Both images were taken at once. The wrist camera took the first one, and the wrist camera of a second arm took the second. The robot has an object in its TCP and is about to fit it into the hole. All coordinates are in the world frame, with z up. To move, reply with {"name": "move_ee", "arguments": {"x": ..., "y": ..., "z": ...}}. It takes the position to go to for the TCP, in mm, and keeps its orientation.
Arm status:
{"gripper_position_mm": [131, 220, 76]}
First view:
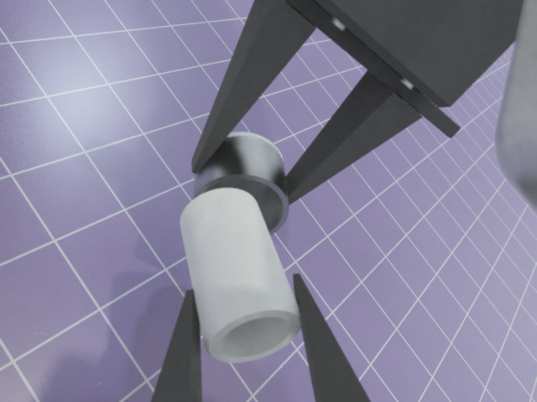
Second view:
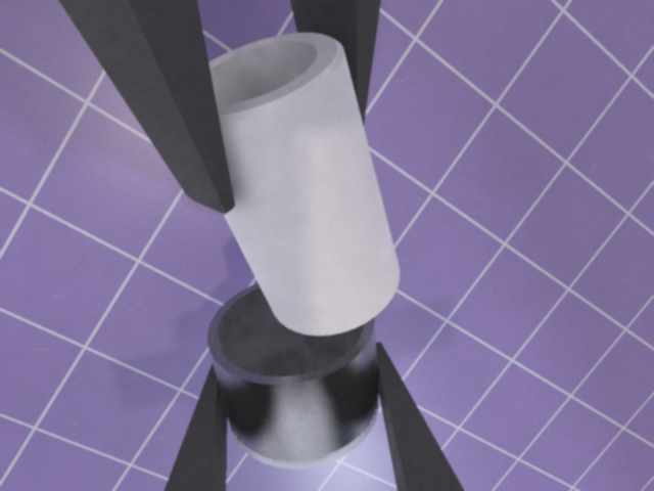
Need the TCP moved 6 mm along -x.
{"name": "move_ee", "arguments": {"x": 125, "y": 220, "z": 76}}
